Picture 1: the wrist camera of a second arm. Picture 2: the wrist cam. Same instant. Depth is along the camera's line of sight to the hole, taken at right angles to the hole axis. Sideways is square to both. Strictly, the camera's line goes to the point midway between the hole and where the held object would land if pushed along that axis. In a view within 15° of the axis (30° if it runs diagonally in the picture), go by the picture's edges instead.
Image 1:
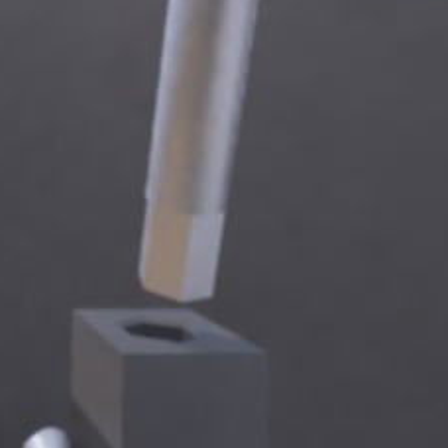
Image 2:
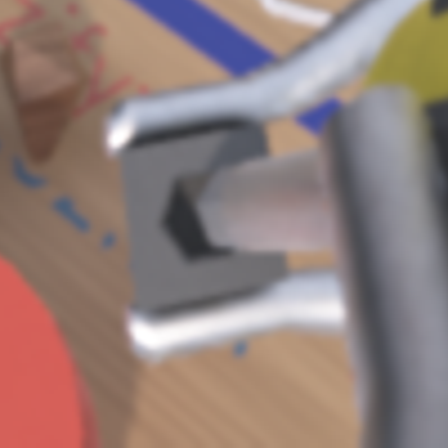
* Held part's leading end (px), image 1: x=173, y=287
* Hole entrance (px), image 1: x=159, y=328
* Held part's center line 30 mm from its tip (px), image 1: x=211, y=8
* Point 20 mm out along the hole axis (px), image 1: x=161, y=151
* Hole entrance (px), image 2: x=203, y=214
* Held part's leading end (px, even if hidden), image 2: x=231, y=208
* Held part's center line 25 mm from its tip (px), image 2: x=307, y=199
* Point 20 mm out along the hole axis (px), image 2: x=203, y=218
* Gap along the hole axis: 5.3 mm
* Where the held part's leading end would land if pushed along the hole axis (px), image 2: x=230, y=207
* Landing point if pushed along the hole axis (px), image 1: x=173, y=336

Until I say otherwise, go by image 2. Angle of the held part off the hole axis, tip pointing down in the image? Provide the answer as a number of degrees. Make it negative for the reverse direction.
2

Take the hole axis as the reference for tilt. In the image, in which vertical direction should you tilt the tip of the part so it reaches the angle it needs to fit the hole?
Up

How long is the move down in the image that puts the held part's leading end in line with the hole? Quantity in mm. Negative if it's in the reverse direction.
0.6

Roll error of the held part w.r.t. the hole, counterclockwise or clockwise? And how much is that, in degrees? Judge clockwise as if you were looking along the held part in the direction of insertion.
Clockwise, 15 degrees

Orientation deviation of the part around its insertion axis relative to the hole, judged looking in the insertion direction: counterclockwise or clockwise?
clockwise

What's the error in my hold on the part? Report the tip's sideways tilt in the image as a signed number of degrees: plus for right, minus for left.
-15°

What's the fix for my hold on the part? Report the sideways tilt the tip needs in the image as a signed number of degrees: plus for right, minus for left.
15°
